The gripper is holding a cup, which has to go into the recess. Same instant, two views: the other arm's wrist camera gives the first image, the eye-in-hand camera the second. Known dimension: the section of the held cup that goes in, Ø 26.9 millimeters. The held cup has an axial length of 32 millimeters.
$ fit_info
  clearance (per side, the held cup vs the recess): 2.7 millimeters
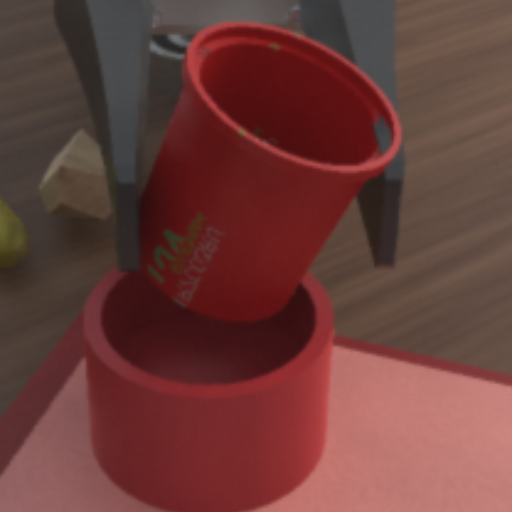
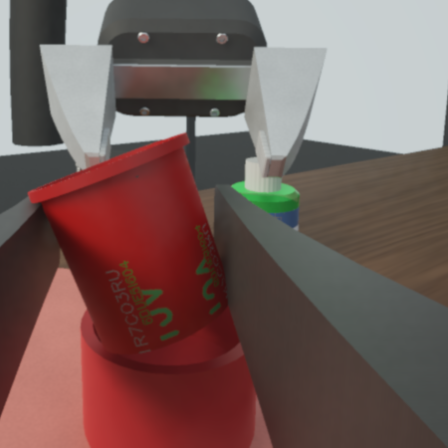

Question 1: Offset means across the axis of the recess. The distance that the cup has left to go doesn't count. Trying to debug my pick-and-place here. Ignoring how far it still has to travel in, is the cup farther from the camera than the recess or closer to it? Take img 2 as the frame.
Closer
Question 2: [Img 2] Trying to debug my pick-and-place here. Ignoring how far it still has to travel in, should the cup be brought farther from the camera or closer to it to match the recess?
Farther
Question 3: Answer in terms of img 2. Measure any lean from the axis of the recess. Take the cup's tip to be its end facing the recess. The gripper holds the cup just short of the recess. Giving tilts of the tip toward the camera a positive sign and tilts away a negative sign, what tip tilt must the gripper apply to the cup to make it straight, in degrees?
-7°
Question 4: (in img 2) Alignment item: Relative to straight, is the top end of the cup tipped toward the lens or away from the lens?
The top end is tipped 7° away from the lens.
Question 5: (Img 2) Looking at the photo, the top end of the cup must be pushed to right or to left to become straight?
right
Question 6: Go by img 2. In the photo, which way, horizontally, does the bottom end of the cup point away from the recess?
Right
